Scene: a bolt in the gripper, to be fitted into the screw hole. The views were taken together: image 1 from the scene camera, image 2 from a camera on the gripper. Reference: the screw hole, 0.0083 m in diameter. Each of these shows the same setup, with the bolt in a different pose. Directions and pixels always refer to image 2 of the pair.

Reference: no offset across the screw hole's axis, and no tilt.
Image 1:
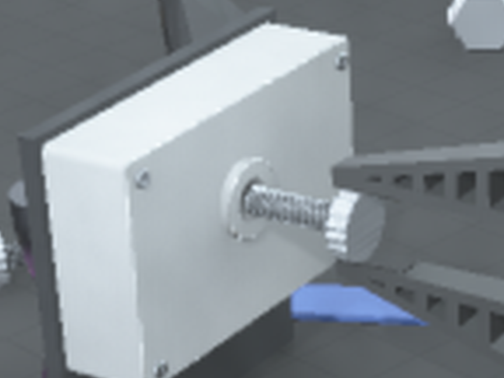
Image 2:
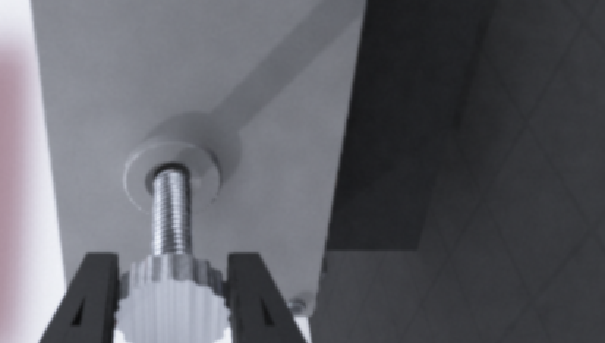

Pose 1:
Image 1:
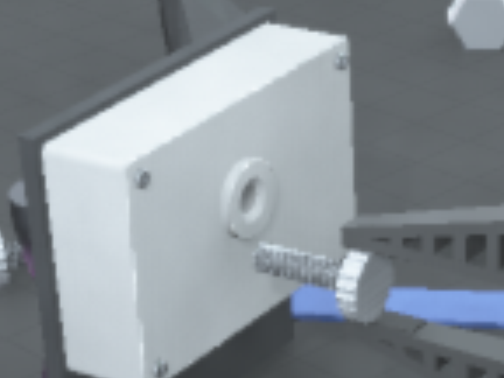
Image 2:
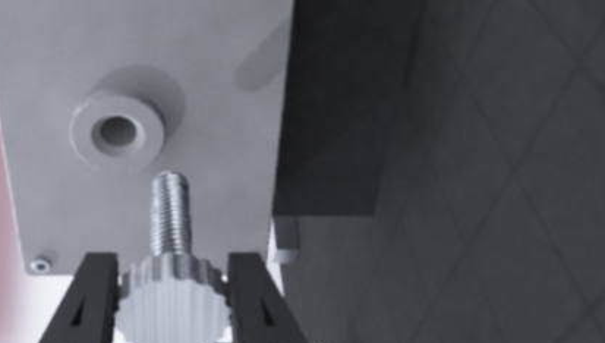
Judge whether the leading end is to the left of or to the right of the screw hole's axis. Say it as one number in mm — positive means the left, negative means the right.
-12.2

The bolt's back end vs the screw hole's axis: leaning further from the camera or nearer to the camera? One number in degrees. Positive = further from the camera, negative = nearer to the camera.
-1
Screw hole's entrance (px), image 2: (117, 136)
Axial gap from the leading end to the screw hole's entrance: 7.1 mm
